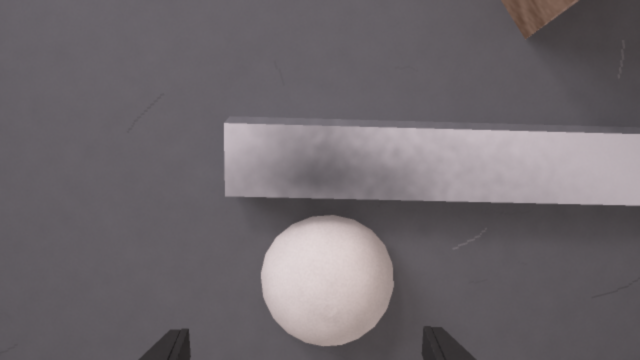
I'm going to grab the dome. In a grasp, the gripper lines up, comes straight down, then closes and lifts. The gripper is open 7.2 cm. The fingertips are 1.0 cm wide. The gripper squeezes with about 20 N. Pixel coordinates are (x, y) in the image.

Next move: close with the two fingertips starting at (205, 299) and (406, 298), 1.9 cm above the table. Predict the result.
It slips out of the fingers as they lift.
